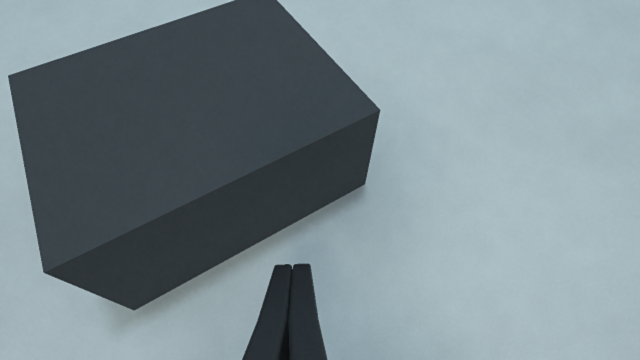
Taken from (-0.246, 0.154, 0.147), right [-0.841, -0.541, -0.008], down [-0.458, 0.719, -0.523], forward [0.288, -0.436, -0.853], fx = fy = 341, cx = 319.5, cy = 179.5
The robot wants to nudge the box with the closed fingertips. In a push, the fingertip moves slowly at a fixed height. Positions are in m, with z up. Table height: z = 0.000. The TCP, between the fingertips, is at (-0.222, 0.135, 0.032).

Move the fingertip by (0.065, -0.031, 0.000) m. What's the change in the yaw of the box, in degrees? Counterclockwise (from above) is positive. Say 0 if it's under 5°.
0

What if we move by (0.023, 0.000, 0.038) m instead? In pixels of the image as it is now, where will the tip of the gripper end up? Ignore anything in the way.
(210, 203)
